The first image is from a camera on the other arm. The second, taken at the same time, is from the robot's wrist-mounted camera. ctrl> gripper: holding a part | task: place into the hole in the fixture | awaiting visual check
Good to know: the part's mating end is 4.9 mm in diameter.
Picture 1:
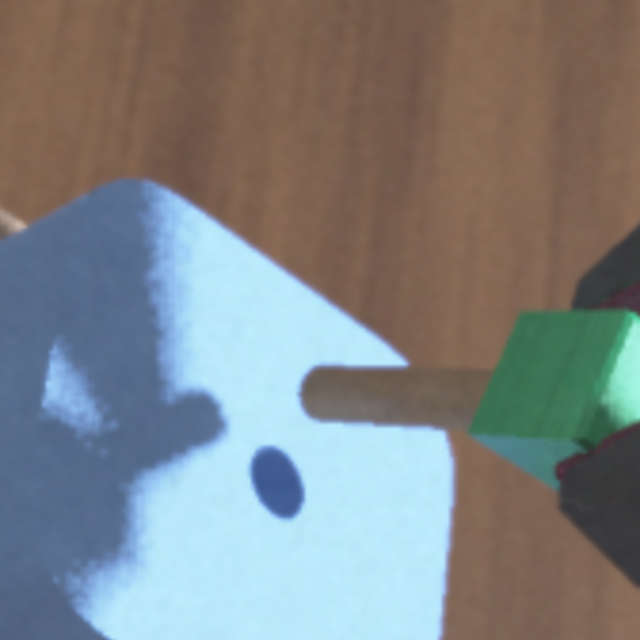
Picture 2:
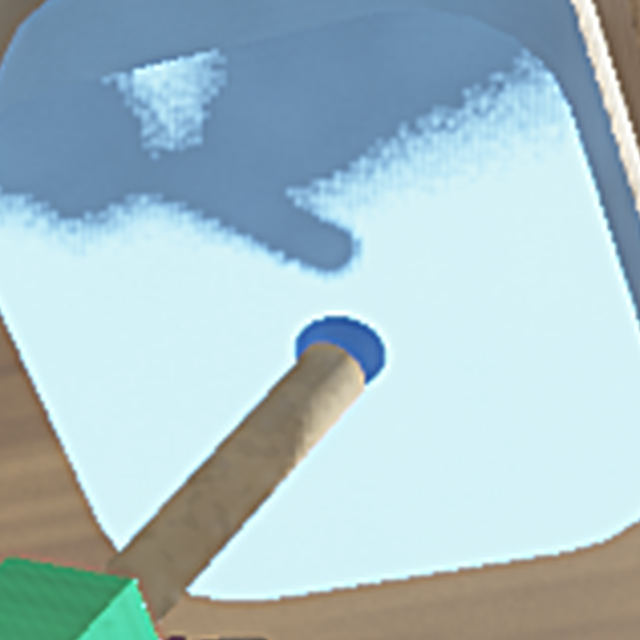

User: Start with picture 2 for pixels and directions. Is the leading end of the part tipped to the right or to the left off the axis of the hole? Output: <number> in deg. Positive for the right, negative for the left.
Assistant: 25
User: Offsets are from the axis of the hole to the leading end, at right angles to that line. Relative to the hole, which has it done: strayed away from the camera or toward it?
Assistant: toward
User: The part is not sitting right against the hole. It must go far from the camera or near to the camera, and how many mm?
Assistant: Far from the camera, by 6.0 mm.
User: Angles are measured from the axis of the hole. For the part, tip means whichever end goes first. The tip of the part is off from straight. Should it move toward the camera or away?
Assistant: away
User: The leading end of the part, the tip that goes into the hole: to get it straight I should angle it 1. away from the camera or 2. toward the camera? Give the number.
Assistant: 1
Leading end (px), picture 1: (320, 393)
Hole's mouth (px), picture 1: (277, 482)
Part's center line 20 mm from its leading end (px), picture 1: (470, 400)
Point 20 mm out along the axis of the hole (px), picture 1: (459, 408)
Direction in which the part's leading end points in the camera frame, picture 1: [-0.41, -0.04, 0.91]
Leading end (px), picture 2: (336, 368)
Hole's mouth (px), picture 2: (340, 353)
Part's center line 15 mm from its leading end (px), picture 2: (216, 500)
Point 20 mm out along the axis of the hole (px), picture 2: (313, 536)
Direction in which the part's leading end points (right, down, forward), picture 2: [0.59, -0.51, 0.63]
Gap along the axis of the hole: 9.6 mm
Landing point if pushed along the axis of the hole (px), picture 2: (348, 286)
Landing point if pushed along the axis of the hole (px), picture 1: (236, 429)
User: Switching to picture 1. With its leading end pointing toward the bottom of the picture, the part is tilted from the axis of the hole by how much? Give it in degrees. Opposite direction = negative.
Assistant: -15
